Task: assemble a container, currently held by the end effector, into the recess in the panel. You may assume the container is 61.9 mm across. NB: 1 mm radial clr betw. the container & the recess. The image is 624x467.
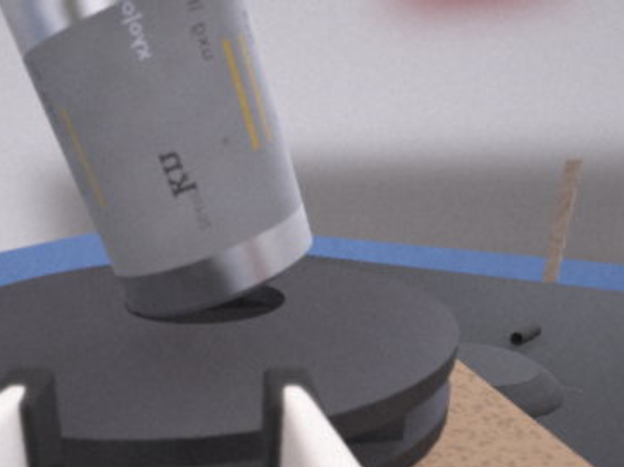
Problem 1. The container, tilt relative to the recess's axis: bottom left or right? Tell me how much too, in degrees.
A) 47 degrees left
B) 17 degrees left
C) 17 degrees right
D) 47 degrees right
C

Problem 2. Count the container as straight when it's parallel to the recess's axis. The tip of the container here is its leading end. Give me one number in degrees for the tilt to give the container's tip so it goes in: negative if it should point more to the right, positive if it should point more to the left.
+17°
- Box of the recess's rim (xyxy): [124, 279, 285, 324]
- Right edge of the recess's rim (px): [284, 296]
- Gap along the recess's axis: 18.9 mm
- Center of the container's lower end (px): [220, 276]
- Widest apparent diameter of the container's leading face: 181 px
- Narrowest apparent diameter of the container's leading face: 46 px
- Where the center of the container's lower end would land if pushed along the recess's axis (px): [222, 331]

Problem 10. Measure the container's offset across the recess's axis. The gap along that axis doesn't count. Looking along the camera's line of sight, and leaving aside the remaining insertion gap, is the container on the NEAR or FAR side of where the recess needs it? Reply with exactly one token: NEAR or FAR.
NEAR

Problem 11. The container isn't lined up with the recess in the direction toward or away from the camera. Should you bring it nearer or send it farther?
Farther
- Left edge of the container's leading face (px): [137, 305]

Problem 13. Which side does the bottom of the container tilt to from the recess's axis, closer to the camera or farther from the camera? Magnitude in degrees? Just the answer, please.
Farther, 2 degrees

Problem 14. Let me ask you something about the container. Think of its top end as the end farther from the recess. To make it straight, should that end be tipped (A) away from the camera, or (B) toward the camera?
A
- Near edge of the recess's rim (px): [204, 324]
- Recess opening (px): [204, 299]
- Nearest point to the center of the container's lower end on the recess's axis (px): [202, 251]
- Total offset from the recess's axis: 41.5 mm
